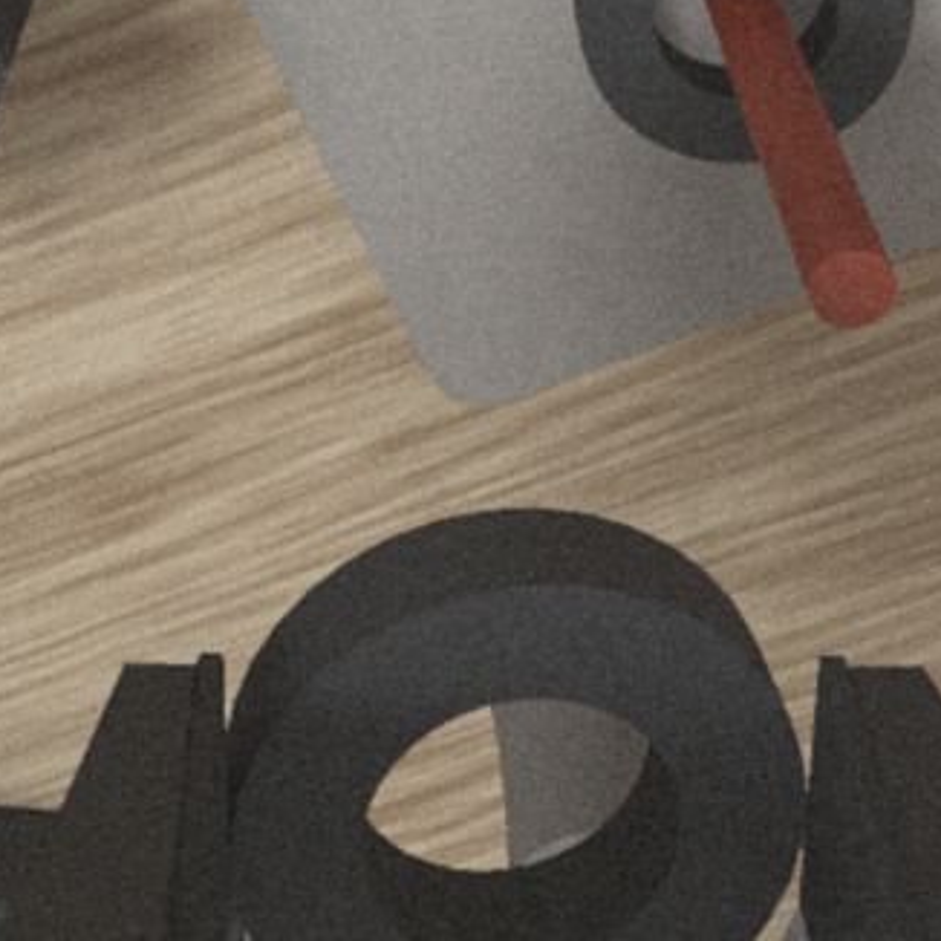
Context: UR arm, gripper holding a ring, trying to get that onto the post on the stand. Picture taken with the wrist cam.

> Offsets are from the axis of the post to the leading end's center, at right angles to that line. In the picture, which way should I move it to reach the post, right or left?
right

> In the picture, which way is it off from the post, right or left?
left

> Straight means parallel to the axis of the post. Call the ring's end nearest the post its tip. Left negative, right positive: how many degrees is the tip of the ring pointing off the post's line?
-7.1°
